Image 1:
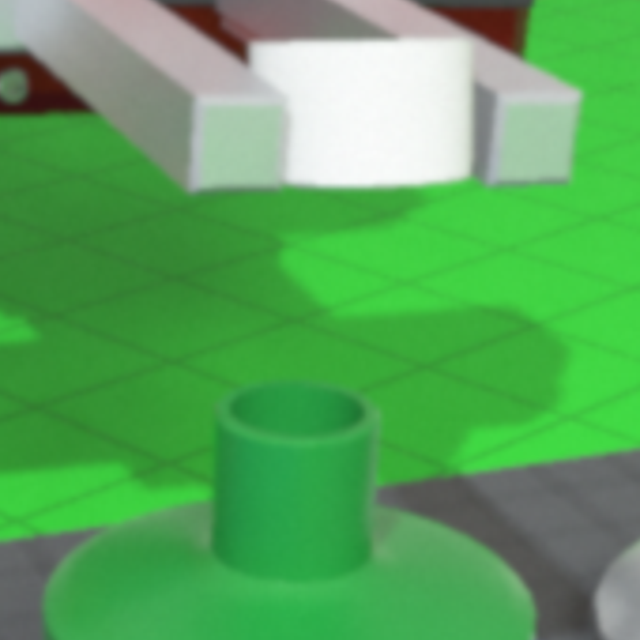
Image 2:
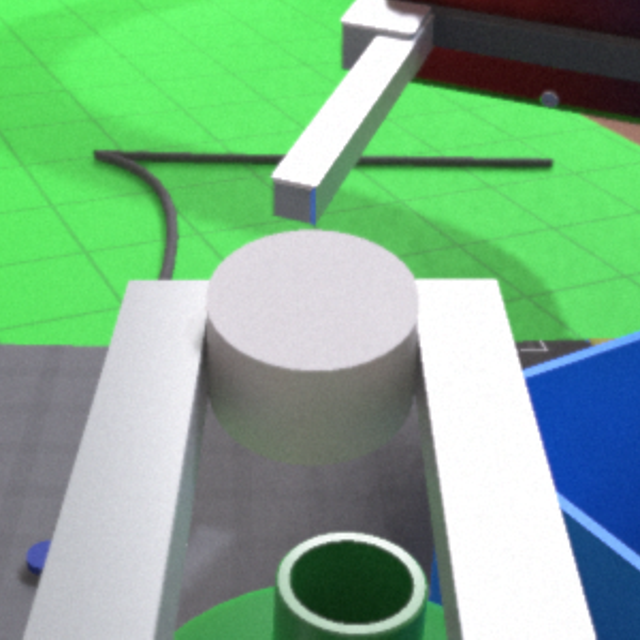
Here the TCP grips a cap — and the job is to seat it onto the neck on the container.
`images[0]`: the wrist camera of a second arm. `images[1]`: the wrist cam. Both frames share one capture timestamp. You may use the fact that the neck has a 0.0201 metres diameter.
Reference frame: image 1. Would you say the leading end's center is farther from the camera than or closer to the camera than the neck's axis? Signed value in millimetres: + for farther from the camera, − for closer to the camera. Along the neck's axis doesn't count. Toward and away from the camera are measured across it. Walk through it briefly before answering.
Image 1: leading end at [361, 177], neck at [297, 409]
Image 2: leading end at [311, 389], neck at [351, 580]
Let g be the gap along the axis, d the offset away from image 1's camera, and s the offset to the right in image 1
s ≈ 6.3 mm
In image 1 it looks 26.7 mm out along the axis: 0.93 g + 0.38 d = 26.7
In image 2 it looks 21.7 mm out along the axis: 0.77 g - 0.6 d + 0.19 s = 21.7
Solving: g = 28.0 mm, d = 1.8 mm
Answer: 1.8

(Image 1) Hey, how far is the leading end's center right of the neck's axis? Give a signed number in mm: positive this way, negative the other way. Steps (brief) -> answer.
Leading end at [361, 177], neck at [297, 409]
Gap along the axis ≈ 28.0 mm
Pushed straight on, it lands at [349, 405]
Its miss has a component of 52.1 px right
Scale that way ≈ 8.27 px/mm
Offset = 52.1 / 8.27 = 6.3 mm
Answer: 6.3

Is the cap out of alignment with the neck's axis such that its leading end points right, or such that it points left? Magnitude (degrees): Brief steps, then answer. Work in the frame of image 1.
Leading end at [361, 177]
10 mm back along its center line: [361, 88]
If it were straight, that would be at [365, 90]
The difference has a component of 4.6 px left
At about 8.83 px/mm, that's 4.6 / 8.83 = 0.5 mm
Its top leans asin(0.5 / 10) = 3° that way, so its leading end points right
Answer: right, 3°

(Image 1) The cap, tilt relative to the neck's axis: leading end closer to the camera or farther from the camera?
closer
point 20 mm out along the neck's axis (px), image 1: [303, 248]
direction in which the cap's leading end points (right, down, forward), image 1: [0.01, 0.96, 0.29]
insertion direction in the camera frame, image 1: [-0.03, 0.87, 0.49]
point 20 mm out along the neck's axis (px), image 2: [360, 449]
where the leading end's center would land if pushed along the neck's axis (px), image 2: [301, 576]

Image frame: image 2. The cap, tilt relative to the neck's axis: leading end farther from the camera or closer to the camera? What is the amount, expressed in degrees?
farther, 12°

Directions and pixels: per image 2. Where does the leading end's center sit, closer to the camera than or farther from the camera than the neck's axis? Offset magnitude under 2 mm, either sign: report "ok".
ok
